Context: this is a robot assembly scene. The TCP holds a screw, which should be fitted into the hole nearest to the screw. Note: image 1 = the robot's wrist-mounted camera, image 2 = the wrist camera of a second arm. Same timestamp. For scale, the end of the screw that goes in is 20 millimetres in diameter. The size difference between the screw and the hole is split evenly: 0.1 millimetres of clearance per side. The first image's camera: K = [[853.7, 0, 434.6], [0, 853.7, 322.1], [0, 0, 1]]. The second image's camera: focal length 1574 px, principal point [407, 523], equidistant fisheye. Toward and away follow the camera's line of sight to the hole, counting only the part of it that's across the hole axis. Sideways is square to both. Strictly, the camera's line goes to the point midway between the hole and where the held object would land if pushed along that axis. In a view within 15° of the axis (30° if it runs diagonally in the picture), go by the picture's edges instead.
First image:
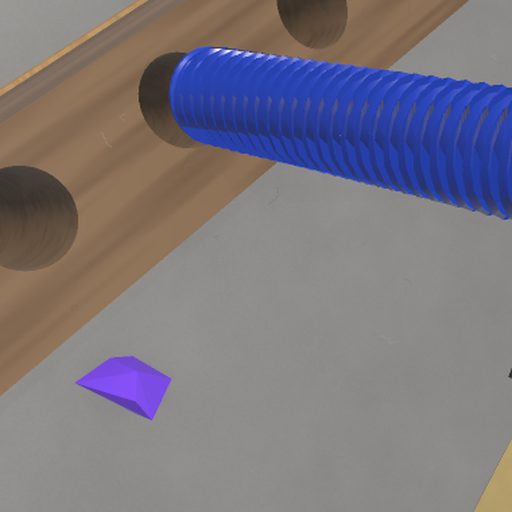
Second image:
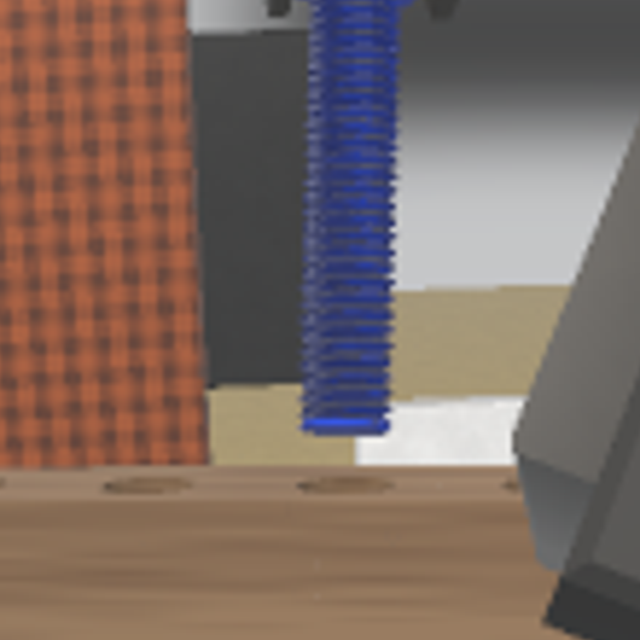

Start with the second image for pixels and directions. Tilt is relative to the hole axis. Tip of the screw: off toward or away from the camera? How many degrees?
Toward, 14.9°

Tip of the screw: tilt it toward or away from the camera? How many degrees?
Away, 14.9°

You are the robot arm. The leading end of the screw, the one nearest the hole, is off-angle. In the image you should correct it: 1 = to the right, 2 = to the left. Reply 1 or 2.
1
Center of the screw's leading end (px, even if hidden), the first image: [208, 94]
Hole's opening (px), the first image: [184, 100]
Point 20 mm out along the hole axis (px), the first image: [229, 89]
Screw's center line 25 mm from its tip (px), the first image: [288, 110]
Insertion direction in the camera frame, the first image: [-0.67, -0.08, 0.74]
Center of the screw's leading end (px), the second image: [345, 432]
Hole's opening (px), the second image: [346, 485]
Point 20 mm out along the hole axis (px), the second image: [344, 389]
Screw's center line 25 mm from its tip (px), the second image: [347, 312]
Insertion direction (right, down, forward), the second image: [0.01, 0.98, 0.21]
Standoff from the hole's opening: 11.1 mm
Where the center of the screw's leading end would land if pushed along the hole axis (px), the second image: [346, 485]
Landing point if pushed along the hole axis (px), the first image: [184, 101]
